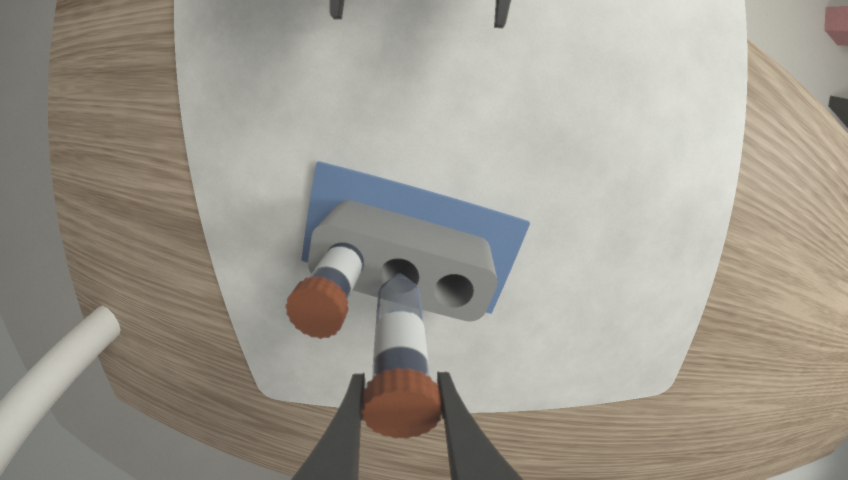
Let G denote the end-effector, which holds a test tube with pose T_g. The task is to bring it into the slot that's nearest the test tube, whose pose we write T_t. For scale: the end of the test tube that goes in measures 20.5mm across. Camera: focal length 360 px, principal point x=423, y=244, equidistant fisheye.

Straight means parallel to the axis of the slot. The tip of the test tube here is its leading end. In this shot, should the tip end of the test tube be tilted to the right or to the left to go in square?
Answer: It should be tilted to the right.
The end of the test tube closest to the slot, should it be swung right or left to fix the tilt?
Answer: It should be swung right.
